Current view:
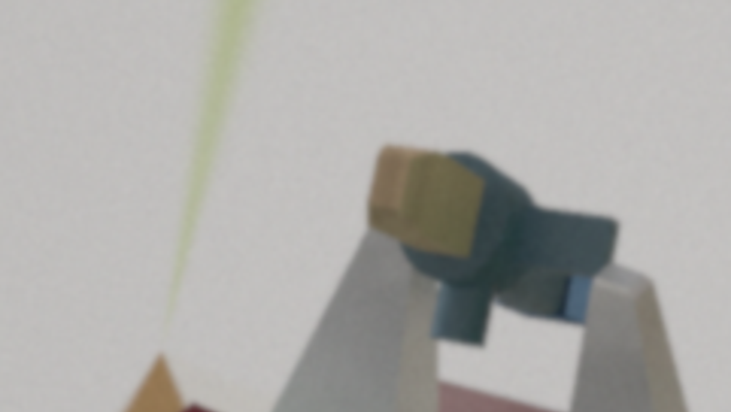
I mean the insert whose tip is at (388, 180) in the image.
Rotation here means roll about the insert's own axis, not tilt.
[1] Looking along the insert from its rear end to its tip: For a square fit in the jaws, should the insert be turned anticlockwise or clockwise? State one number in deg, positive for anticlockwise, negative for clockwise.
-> 11
